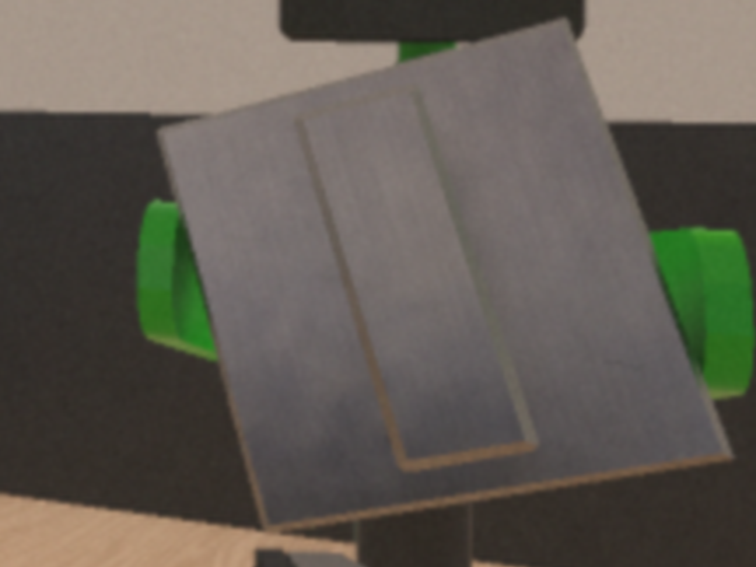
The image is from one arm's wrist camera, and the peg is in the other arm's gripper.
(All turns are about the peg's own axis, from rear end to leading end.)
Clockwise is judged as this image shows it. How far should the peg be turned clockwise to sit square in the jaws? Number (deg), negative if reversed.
17.0
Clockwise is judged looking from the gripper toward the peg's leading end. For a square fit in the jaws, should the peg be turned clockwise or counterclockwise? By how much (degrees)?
counterclockwise, 17.0°
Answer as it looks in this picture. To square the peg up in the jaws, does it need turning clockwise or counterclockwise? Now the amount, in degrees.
clockwise, 17.0°
